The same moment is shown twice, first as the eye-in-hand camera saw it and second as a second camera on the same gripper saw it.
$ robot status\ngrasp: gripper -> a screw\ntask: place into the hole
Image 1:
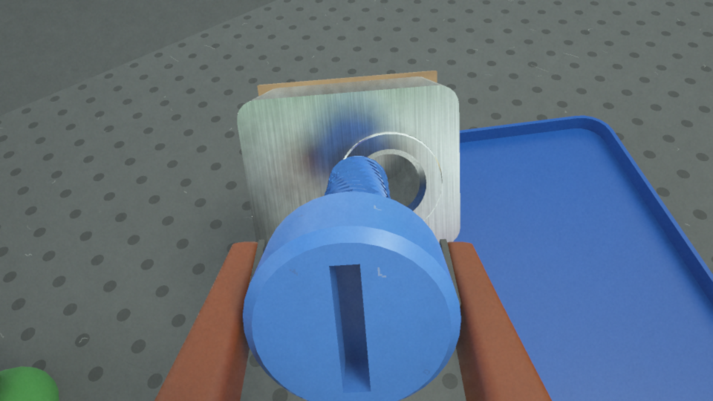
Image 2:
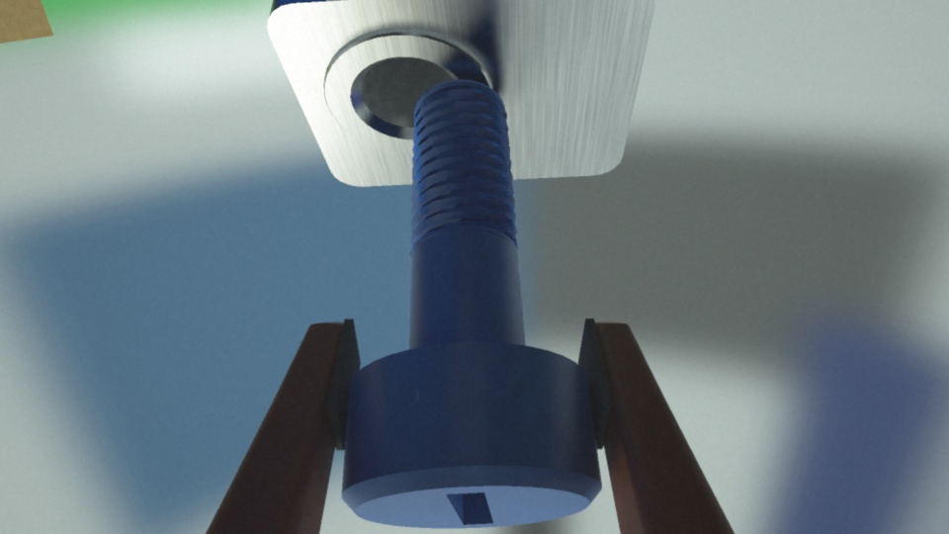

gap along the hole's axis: 1.9 mm
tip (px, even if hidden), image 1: [357, 183]
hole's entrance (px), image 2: [409, 101]
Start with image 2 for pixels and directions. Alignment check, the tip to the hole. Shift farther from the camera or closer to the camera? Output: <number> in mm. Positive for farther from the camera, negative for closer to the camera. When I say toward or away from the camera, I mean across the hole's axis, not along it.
-0.5
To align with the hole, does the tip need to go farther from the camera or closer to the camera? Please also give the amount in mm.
closer, 0.5 mm
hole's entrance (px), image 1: [389, 185]
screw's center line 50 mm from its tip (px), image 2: [466, 326]
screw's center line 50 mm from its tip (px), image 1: [354, 252]
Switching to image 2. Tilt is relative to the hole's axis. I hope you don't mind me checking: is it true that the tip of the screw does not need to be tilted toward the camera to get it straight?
No
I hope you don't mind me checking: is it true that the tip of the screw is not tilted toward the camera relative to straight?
Yes
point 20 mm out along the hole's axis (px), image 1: [395, 204]
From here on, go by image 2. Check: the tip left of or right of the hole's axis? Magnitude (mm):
right, 10.8 mm
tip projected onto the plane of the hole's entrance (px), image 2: [460, 105]
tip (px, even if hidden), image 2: [460, 112]
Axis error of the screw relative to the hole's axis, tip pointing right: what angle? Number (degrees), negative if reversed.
-1
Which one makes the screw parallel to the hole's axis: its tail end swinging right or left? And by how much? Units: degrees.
left, 1°
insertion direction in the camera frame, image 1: [-0.01, -0.31, 0.95]
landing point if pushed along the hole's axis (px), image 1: [357, 181]
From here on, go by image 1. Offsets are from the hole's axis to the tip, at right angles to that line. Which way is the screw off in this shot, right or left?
It's off to the left.
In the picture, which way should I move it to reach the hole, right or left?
right
